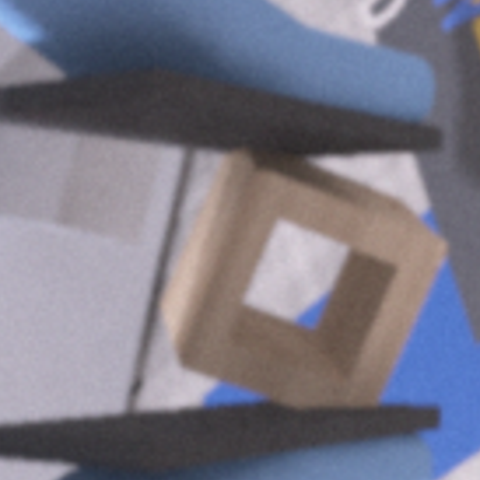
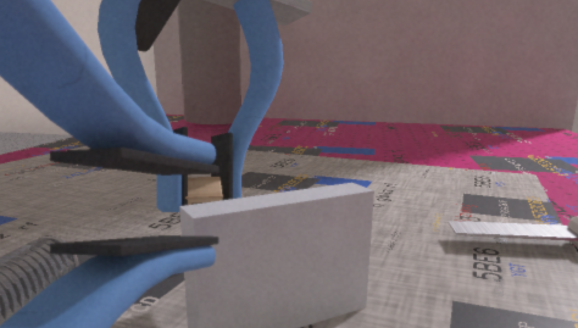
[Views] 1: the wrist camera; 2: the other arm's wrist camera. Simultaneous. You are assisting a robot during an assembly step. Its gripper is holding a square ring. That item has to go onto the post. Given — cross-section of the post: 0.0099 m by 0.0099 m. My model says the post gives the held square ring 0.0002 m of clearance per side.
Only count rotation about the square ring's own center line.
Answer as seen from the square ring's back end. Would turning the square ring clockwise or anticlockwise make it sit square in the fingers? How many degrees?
20° anticlockwise
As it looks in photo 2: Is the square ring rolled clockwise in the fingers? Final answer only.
no
